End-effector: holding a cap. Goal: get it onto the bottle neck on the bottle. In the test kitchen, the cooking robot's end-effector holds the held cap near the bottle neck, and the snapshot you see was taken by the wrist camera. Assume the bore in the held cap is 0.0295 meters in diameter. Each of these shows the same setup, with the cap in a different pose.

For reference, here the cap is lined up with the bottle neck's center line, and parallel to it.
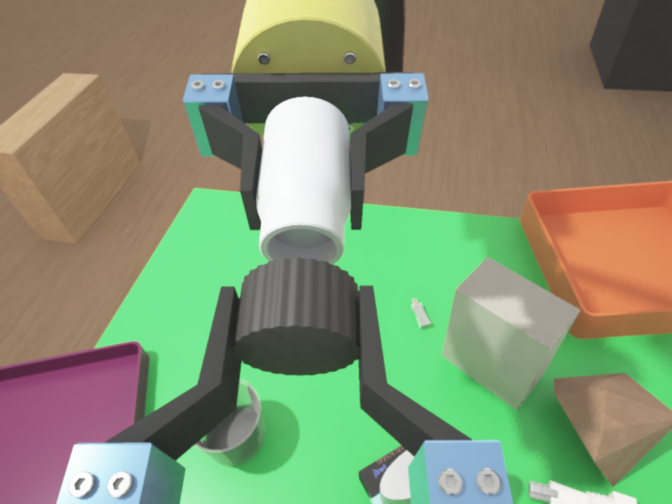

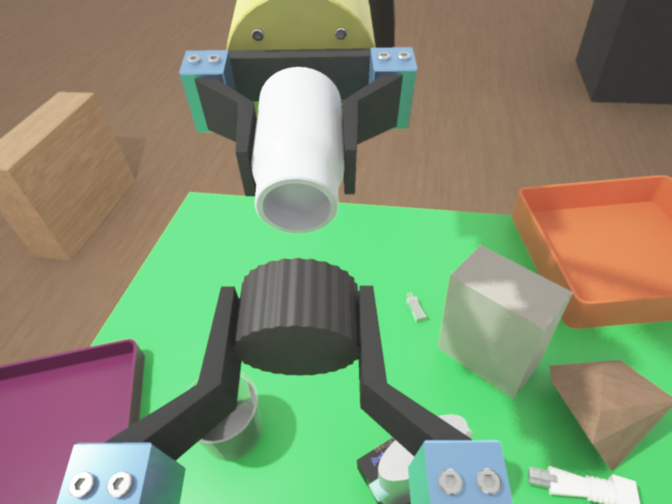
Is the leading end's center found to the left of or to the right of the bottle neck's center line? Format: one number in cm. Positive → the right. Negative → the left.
0.19
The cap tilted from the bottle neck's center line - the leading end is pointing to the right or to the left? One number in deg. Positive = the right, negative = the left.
0.9
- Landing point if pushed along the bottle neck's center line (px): [302, 221]

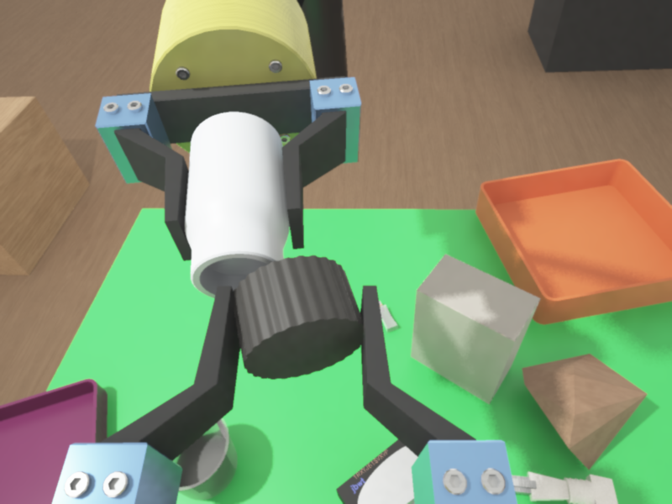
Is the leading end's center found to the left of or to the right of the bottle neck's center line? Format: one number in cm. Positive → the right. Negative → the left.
1.52
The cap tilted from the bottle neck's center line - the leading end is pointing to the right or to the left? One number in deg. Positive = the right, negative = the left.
-9.2
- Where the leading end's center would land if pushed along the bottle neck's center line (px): [289, 282]

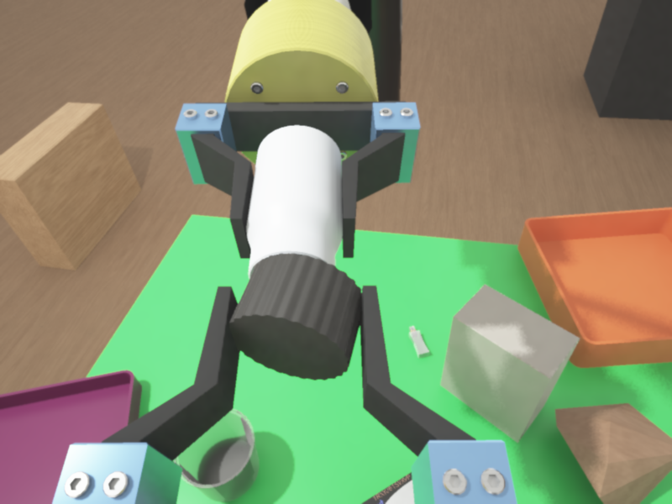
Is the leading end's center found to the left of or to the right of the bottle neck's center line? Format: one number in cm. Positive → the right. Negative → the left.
0.53
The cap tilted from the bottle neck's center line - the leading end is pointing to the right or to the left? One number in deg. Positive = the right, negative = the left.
14.8
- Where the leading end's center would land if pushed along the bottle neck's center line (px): [309, 274]

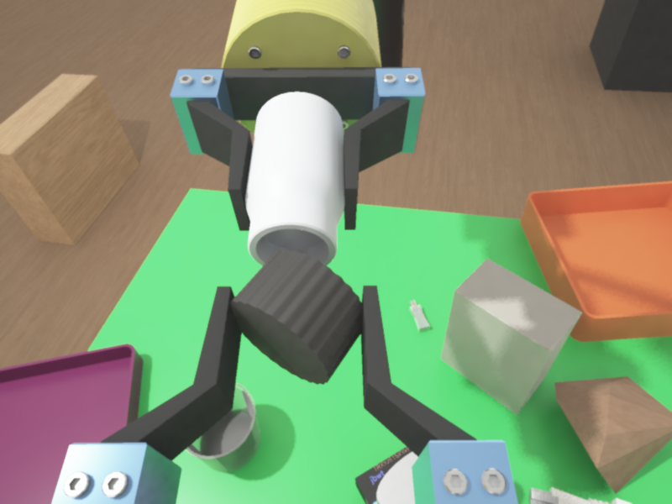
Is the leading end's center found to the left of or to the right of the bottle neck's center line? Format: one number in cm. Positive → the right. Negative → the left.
0.82
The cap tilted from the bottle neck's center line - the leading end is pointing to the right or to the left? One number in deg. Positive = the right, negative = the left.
33.5
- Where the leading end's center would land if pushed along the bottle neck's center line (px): [318, 260]

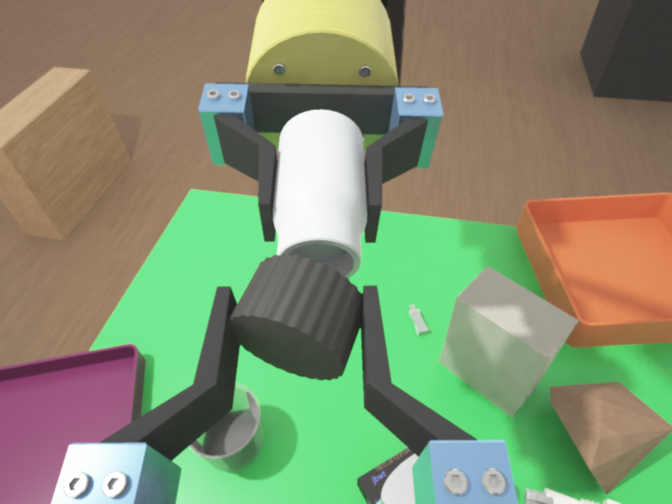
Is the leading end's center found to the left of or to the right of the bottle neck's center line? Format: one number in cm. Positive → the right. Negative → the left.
-0.23
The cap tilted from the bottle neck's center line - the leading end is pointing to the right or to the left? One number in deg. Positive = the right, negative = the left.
20.1
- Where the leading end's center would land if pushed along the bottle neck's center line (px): [312, 259]

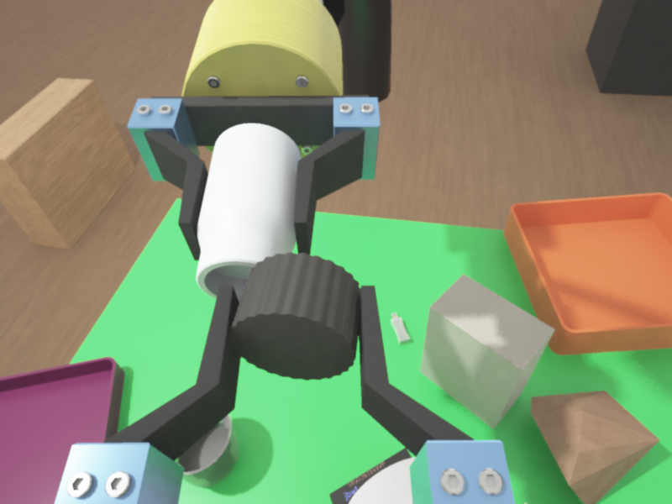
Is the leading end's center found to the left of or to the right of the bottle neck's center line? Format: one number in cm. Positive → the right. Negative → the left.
1.97
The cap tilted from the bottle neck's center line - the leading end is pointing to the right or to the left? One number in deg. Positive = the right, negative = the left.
8.9
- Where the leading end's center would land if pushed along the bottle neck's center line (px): [305, 282]

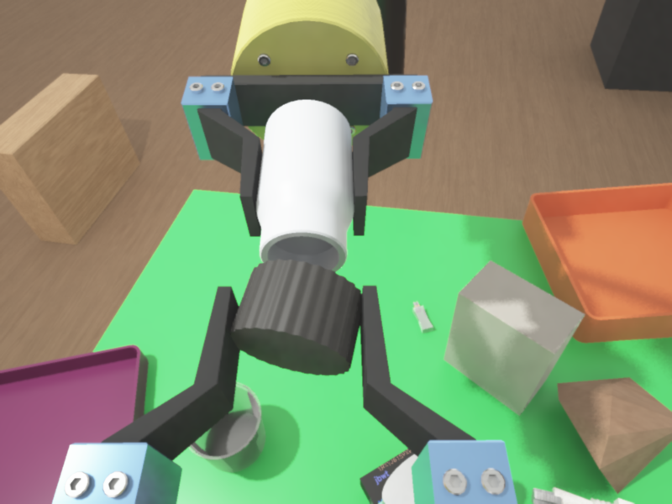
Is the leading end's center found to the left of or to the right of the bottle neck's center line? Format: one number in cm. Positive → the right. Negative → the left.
0.17
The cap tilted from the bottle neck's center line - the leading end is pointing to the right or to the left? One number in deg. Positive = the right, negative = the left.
12.8
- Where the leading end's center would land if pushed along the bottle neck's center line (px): [308, 260]
